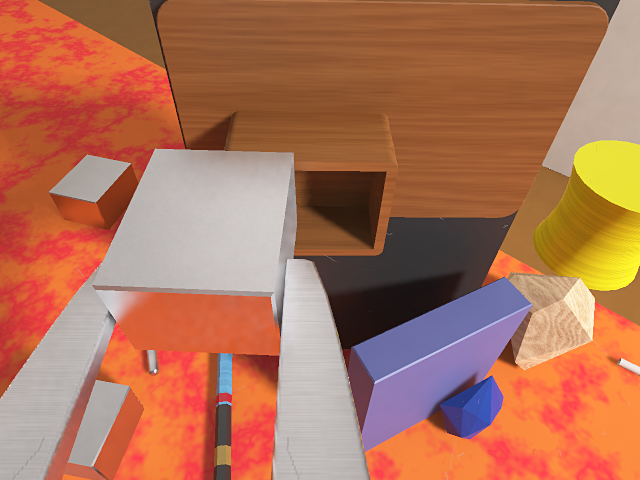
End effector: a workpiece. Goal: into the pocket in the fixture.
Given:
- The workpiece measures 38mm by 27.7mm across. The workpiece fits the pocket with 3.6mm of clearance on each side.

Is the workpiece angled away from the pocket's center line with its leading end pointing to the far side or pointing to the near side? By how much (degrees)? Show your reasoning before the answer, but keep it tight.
Leading end at (231, 186)
30 mm back along its center line: (211, 267)
If it were straight, that would be at (217, 265)
The difference has a component of 2.3 px to the far side
At about 2.47 px/mm, that's 2.3 / 2.47 = 0.9 mm
Its rear end leans asin(0.9 / 30) = 2° that way, so its leading end points to the near side
Answer: near side, 2°
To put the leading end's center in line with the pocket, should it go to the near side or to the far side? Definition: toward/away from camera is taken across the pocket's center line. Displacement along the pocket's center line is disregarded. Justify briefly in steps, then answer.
Leading end at (231, 186), pocket at (309, 213)
Gap along the axis ≈ 1.5 mm
Pushed straight in, it lands at (232, 183)
Its miss has a component of 22.6 px to the near side
Scale that way ≈ 2.37 px/mm
Offset = 22.6 / 2.37 = 9.5 mm
Answer: far side
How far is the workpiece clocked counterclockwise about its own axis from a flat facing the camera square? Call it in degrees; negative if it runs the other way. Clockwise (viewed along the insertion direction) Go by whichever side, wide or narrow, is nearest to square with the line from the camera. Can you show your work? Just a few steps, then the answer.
Across its leading end, its midline runs from (171, 184) to (293, 188)
Square to the camera, that would run from (169, 169) to (290, 203)
So it's rolled about 19° counterclockwise
Answer: 19
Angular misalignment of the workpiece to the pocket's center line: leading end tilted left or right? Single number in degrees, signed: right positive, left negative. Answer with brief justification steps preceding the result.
Leading end at (231, 186)
30 mm back along its center line: (211, 267)
If it were straight, that would be at (217, 265)
The difference has a component of 6.7 px left
At about 4.03 px/mm, that's 6.7 / 4.03 = 1.7 mm
Its rear end leans asin(1.7 / 30) = 3° that way, so its leading end points right
Answer: 3
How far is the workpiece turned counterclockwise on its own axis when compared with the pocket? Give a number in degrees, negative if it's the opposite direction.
1
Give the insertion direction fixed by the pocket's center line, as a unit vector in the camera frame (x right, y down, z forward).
[-0.01, -0.74, 0.67]
